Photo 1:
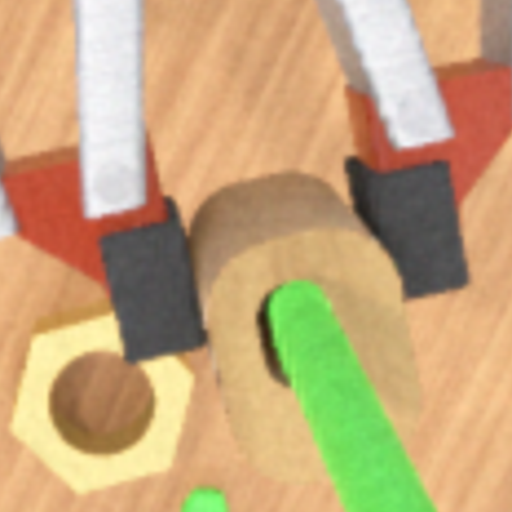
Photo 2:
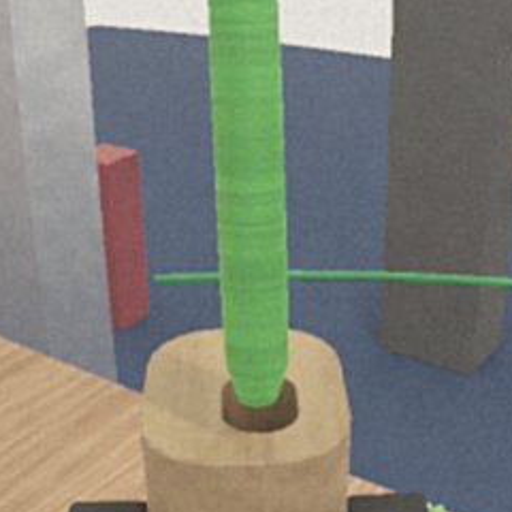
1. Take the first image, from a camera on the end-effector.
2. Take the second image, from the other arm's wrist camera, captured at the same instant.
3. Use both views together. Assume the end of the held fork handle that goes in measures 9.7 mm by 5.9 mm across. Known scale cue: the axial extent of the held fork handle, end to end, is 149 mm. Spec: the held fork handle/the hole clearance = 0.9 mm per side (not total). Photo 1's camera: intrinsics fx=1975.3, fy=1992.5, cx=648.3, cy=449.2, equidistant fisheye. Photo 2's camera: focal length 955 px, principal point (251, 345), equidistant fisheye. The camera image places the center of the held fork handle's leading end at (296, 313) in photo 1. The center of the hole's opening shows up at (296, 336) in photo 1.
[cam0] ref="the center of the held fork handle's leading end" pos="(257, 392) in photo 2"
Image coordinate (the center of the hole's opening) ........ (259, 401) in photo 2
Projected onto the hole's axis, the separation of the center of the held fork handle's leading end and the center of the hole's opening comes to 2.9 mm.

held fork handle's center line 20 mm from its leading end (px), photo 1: (328, 382)
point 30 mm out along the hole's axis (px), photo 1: (334, 414)
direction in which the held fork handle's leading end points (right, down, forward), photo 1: [-0.31, -0.38, 0.87]
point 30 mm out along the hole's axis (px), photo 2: (254, 104)
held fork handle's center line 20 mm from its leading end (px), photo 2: (249, 186)
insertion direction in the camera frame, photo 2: [0.02, 0.88, 0.47]
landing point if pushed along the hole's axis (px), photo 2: (258, 418)
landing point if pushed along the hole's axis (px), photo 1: (293, 307)

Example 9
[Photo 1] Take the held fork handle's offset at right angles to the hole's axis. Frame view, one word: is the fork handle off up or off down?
up

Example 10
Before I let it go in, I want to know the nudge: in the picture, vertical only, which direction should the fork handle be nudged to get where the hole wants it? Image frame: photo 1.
Down

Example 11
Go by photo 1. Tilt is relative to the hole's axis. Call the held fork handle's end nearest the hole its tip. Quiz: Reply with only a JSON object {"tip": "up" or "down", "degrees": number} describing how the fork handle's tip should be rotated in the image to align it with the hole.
{"tip": "down", "degrees": 6}

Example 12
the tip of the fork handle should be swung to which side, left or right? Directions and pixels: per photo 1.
right

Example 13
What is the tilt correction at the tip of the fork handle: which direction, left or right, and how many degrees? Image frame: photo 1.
Right, 2°
